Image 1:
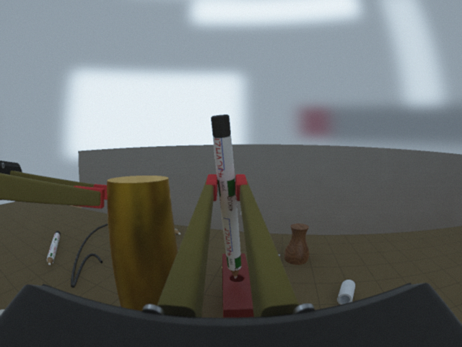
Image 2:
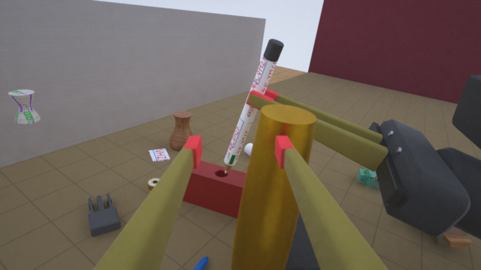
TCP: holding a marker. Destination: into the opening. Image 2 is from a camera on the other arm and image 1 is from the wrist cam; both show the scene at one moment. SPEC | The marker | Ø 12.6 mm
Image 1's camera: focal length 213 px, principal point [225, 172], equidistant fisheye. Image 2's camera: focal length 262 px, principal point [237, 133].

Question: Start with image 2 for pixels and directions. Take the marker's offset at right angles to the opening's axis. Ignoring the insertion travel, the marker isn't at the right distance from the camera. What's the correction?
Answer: Move it farther from the camera.
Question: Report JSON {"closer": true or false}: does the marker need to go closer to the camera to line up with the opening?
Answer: {"closer": false}
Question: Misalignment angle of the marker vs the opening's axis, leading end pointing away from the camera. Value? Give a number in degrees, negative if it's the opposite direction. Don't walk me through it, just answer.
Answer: 10
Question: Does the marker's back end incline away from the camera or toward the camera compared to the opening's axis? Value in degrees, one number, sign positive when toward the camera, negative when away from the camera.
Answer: 10
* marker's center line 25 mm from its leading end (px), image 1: [233, 259]
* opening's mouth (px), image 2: [221, 173]
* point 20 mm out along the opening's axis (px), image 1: [237, 260]
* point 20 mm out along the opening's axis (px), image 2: [223, 157]
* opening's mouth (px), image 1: [236, 277]
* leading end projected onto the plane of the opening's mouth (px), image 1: [235, 280]
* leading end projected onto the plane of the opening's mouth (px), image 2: [225, 175]
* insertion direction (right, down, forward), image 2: [-0.11, 0.90, 0.42]
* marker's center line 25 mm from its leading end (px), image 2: [232, 155]
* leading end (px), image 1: [235, 278]
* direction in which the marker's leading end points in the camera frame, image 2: [-0.30, 0.78, 0.55]
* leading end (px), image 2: [225, 172]
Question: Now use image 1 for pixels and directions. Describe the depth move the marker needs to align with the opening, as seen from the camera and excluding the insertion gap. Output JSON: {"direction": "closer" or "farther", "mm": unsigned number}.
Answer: {"direction": "farther", "mm": 5.0}
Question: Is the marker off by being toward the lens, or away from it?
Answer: Toward the lens, 5.0 mm.
